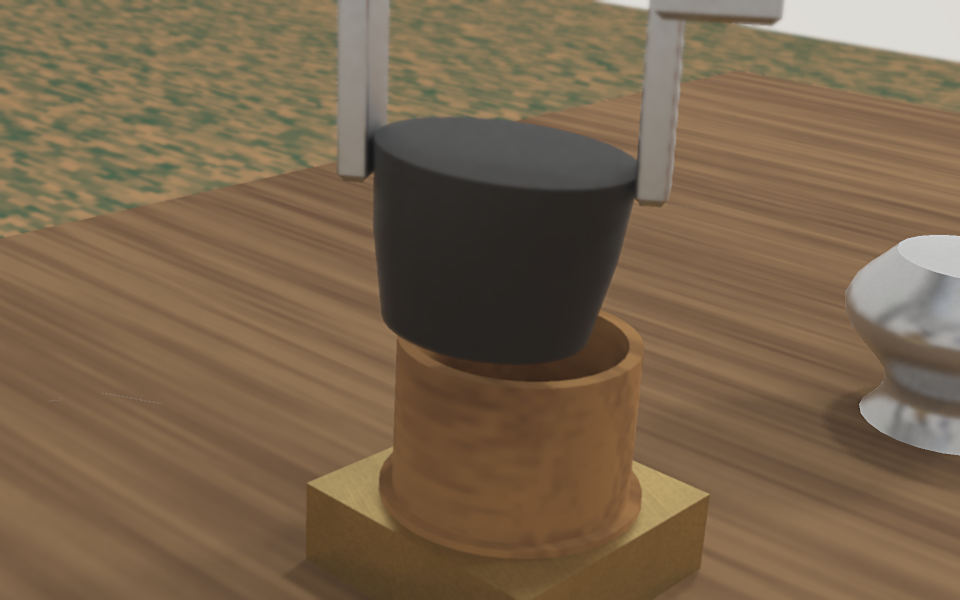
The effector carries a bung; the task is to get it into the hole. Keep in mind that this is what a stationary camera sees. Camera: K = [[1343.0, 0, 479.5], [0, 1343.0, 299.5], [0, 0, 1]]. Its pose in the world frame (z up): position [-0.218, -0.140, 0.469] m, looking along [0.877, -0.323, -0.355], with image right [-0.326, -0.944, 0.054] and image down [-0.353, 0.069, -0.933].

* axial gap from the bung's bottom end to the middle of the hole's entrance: 10.5 mm
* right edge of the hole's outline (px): (629, 343)
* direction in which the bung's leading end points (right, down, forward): [-0.12, 0.93, 0.35]
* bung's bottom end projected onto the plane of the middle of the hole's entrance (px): (481, 394)
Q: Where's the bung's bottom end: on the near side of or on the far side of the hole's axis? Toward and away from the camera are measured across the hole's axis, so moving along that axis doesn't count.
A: near side
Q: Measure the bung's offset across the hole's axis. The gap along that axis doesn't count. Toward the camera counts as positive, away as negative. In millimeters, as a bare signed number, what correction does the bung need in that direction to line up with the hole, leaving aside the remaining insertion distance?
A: -21.3
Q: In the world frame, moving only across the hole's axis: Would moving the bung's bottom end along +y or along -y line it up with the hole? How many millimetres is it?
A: -y, 12.5 mm
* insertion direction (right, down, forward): [-0.05, 0.93, 0.36]
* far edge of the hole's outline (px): (521, 298)
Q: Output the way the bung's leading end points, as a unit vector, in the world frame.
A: [0.01, 0.07, -1.00]
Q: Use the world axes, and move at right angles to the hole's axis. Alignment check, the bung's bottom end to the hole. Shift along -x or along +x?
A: +x
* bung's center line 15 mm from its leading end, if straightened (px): (491, 214)
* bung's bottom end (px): (485, 322)
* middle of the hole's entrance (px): (520, 336)
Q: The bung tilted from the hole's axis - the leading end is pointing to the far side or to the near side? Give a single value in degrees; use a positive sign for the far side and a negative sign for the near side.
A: -1
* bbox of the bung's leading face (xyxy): [381, 285, 588, 364]
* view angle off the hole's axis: 68°
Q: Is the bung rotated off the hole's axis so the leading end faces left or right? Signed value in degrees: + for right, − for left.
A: -4
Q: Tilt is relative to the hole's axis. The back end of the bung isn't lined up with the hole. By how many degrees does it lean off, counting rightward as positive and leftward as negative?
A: +4°
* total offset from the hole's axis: 21.9 mm
